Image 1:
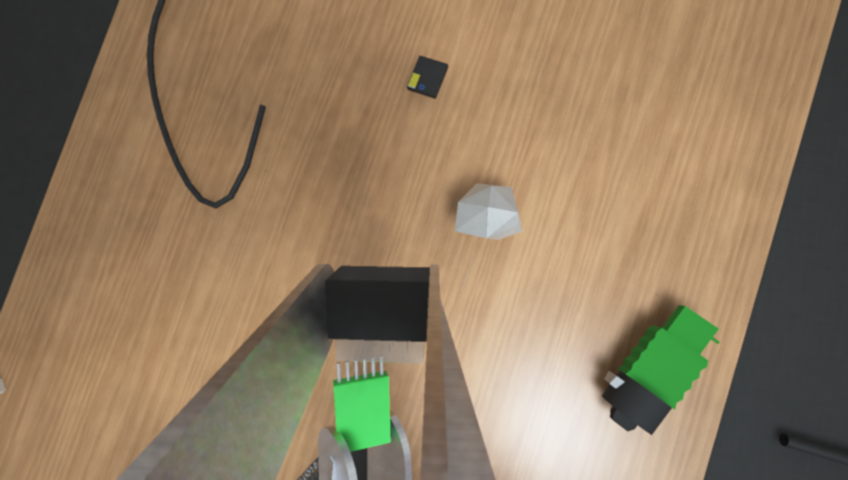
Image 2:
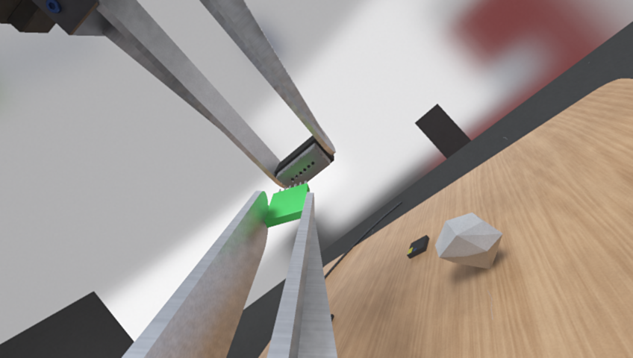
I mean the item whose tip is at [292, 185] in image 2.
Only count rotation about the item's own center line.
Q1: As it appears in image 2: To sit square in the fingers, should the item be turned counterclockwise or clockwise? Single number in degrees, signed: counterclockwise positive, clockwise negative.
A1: -19

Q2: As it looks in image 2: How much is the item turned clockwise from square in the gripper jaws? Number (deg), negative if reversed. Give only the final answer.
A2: -19
